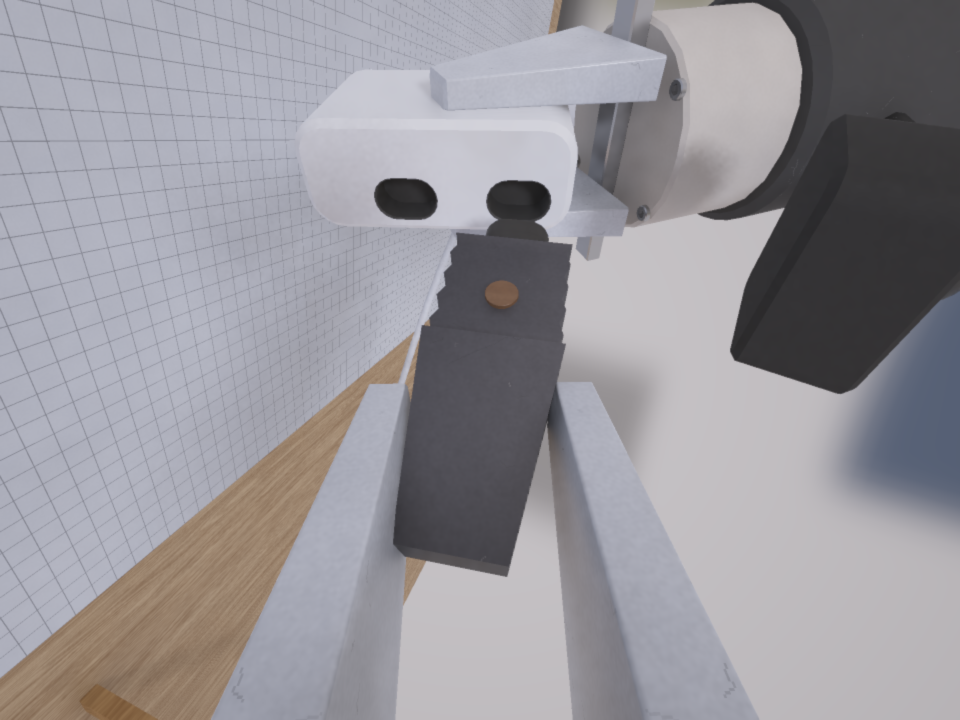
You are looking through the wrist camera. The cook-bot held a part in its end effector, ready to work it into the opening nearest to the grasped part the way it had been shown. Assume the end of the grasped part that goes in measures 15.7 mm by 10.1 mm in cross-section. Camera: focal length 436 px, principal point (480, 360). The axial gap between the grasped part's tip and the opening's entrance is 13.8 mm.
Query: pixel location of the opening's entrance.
(518, 202)

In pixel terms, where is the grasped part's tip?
(517, 235)

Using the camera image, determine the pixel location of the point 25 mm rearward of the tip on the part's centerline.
(502, 311)

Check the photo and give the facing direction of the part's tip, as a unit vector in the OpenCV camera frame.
[0.18, -0.83, 0.53]

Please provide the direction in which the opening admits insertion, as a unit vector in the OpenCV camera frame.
[0.07, -0.72, 0.69]

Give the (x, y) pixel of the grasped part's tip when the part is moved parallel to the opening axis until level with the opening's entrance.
(518, 208)

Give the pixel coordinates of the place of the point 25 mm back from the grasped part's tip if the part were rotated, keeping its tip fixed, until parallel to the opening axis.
(516, 297)

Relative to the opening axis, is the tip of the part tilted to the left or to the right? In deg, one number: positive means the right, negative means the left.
+7

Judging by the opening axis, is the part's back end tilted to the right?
No

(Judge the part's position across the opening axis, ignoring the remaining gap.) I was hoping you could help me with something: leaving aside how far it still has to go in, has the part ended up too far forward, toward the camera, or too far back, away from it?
back

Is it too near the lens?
No

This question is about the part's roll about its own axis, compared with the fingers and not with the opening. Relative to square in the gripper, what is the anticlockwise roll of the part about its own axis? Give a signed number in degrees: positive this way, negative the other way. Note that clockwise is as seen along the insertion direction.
+1

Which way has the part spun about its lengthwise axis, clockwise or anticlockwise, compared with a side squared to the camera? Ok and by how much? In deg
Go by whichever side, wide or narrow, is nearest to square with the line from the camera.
7° anticlockwise

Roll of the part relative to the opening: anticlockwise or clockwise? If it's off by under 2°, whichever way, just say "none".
none

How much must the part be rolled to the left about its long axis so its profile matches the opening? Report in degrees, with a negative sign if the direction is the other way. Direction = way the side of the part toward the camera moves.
0

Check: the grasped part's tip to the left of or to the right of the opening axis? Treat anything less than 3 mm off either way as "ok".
ok

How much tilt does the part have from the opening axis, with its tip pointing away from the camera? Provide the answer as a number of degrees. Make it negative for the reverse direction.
-10

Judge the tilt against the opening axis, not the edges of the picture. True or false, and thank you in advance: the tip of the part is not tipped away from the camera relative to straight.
True

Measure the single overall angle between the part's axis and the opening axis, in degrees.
13
